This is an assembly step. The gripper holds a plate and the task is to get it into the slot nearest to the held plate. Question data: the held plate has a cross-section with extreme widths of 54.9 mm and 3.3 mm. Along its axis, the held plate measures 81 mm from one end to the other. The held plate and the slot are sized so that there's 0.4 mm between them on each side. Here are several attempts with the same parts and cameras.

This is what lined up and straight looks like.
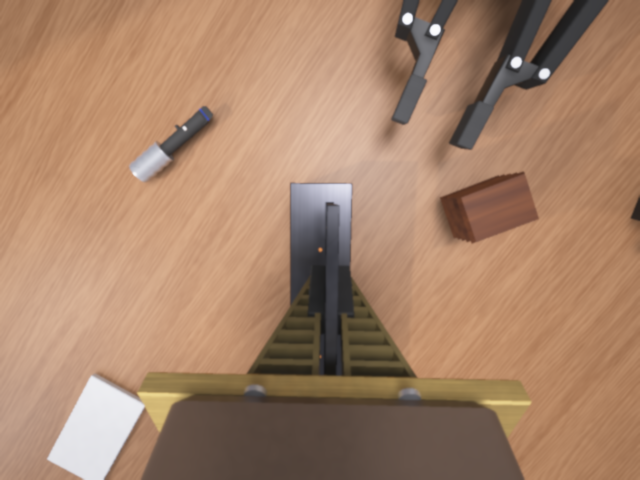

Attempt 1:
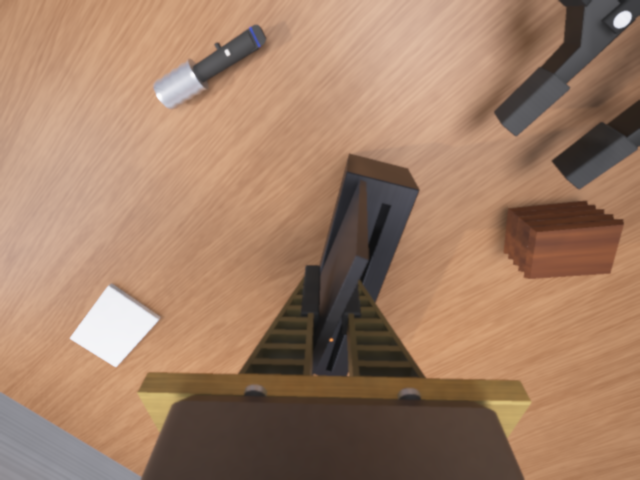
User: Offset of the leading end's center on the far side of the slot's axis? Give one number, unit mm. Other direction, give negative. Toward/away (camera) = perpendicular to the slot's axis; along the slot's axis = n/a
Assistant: -14.4
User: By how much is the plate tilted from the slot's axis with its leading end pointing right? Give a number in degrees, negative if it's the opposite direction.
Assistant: 1
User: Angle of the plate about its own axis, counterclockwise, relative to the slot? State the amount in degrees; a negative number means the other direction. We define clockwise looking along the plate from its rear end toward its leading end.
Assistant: -6
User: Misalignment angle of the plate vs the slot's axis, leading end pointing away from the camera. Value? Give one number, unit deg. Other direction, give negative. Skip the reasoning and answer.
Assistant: 3
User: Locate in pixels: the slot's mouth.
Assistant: (370, 252)
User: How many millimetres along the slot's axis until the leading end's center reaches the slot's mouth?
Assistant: 3.5 mm

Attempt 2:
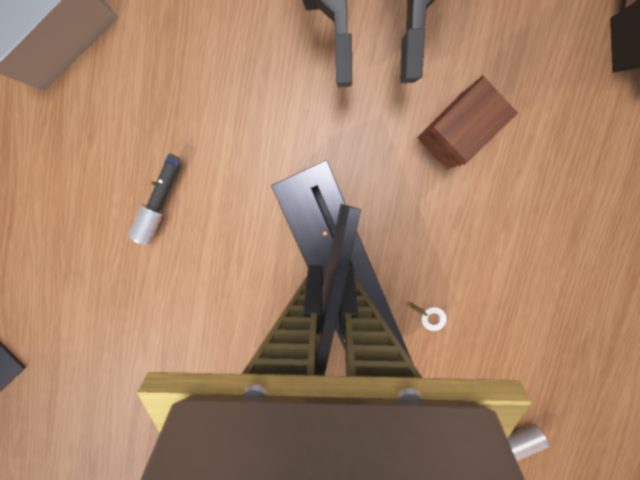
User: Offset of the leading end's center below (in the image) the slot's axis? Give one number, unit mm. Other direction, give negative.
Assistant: 11.3
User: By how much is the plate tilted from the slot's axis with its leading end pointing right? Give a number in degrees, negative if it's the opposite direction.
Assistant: 0
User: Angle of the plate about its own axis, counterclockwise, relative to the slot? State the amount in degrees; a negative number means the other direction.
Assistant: -35
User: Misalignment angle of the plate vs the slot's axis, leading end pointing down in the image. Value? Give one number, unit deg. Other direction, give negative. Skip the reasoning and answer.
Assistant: 0
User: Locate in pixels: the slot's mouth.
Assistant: (332, 229)
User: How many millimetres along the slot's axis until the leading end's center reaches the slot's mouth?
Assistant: Unclear when looking along the axis: about 12 to 32 mm. A look from the side would settle it.

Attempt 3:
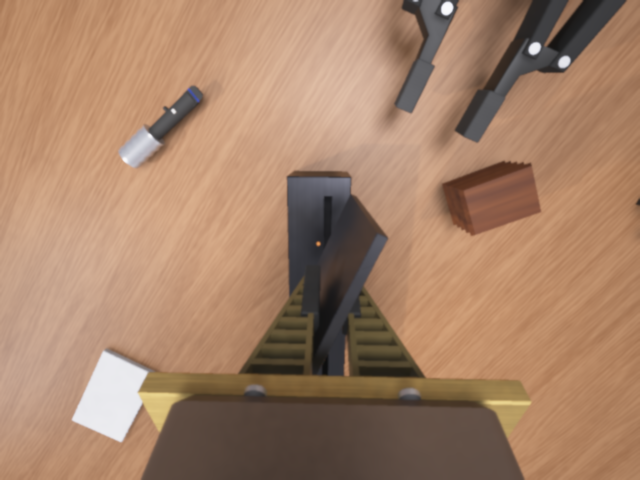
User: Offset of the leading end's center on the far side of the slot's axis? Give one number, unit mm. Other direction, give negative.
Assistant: -7.0
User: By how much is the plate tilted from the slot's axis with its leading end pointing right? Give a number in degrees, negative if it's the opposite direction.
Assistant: -1
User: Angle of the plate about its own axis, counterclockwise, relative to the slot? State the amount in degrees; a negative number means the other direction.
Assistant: -24
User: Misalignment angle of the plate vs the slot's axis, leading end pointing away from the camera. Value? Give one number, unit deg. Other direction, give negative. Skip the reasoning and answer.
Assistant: 1
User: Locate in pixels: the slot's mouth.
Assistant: (327, 243)
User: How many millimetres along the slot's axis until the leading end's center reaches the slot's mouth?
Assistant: 22.4 mm

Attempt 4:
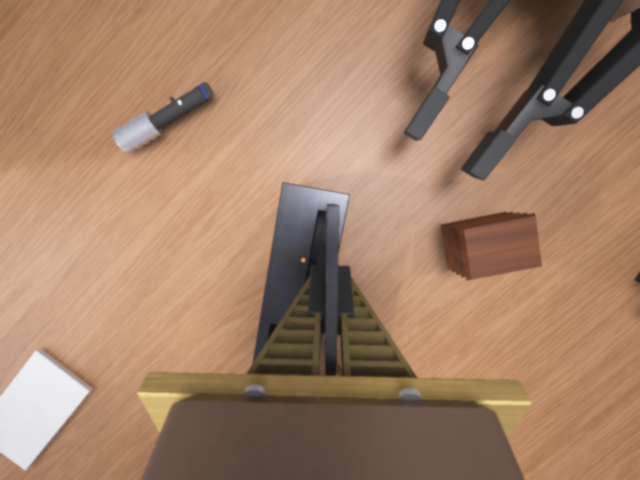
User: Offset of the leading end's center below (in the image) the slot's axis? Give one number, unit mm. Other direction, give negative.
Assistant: -3.9
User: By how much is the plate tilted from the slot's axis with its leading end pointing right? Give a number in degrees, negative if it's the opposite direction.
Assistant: 0
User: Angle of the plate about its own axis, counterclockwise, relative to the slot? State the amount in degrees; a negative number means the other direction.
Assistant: 10
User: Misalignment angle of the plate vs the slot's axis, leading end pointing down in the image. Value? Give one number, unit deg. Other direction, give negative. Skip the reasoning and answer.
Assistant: 0
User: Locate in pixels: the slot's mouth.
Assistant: (312, 261)
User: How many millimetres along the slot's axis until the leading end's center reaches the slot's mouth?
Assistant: Unclear when looking along the axis: about 0 to 11 mm. A look from the side would settle it.

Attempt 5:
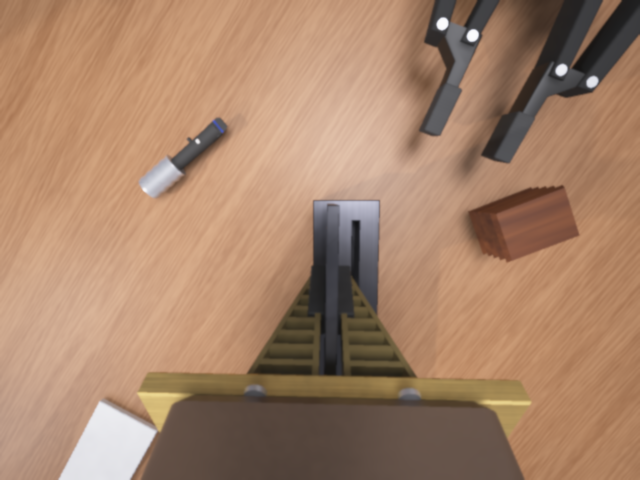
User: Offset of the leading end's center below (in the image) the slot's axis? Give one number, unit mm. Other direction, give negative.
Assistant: -9.9
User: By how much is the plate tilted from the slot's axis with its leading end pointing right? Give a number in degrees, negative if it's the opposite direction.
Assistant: 0
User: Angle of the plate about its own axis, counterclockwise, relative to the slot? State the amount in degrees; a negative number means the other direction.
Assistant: -1
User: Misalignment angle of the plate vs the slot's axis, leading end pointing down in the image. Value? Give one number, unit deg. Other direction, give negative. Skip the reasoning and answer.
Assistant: 0
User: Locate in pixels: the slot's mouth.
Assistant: (355, 271)
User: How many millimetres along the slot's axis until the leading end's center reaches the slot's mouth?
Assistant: Unclear when looking along the axis: about 0 to 15 mm. A look from the side would settle it.

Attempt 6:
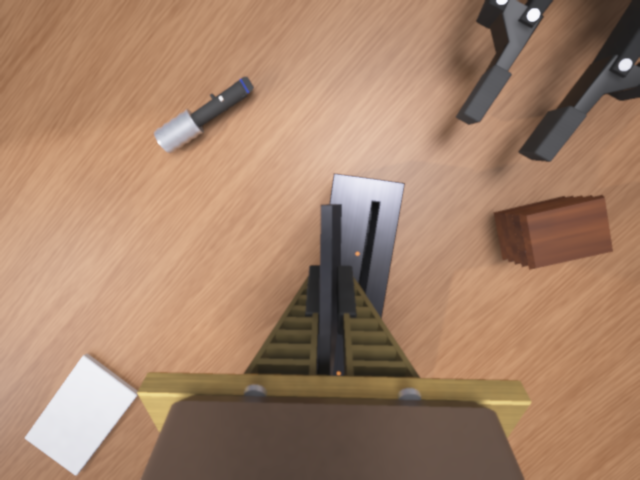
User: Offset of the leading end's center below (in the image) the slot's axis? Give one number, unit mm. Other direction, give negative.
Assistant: 1.0
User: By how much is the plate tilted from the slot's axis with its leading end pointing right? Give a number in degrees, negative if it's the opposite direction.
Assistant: 2
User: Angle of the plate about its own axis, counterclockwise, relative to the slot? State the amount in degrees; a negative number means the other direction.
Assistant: 7
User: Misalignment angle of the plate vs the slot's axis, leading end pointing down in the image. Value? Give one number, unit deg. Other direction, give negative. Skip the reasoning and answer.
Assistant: 0
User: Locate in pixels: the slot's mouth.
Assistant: (367, 255)
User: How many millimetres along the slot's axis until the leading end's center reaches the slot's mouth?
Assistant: Unclear when looking along the axis: about 0 to 6 mm. A look from the side would settle it.

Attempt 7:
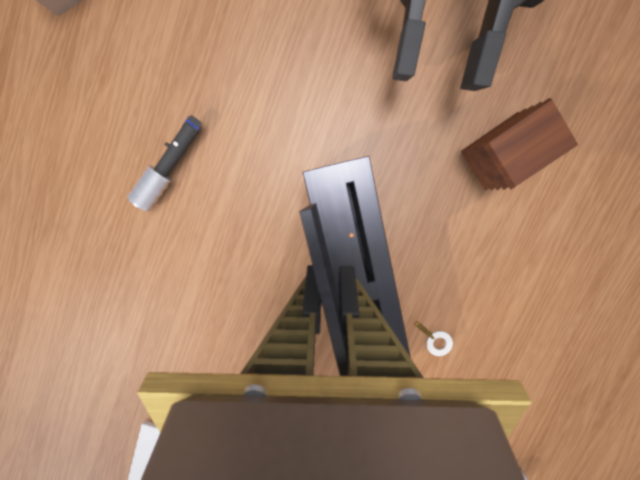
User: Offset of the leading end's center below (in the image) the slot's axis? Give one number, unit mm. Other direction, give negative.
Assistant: 10.7
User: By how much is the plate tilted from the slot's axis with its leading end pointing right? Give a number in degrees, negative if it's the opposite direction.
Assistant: 0
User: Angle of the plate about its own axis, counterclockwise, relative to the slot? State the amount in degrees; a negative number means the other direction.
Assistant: 0
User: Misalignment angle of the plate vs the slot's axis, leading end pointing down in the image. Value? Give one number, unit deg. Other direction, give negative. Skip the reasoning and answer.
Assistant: 0
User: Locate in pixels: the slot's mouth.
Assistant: (360, 233)
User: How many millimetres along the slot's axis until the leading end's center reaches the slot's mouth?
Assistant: Unclear when looking along the axis: about 0 to 14 mm. A look from the side would settle it.
